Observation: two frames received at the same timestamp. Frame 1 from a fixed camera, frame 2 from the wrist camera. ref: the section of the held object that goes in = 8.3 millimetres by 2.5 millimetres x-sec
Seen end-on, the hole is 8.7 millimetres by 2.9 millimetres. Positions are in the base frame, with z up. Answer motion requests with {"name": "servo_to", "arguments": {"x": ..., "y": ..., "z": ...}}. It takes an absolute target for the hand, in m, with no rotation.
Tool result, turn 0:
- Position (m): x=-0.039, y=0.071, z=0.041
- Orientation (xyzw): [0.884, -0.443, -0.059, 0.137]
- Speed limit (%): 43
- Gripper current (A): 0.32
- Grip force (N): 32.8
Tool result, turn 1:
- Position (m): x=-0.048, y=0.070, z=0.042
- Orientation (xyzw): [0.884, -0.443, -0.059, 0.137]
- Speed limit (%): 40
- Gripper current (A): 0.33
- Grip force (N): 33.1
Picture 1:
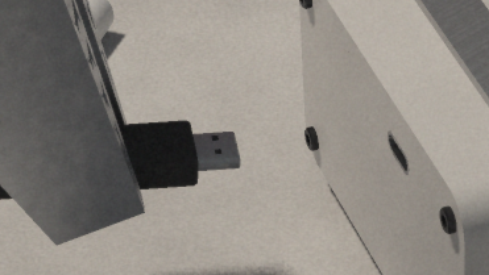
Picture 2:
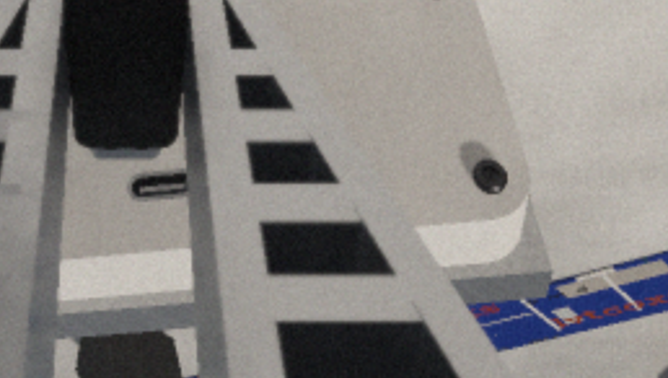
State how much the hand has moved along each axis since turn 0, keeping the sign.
x=-0.009, y=-0.001, z=0.001
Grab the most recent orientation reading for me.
[0.884, -0.443, -0.059, 0.137]
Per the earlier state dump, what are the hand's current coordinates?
x=-0.048, y=0.070, z=0.042
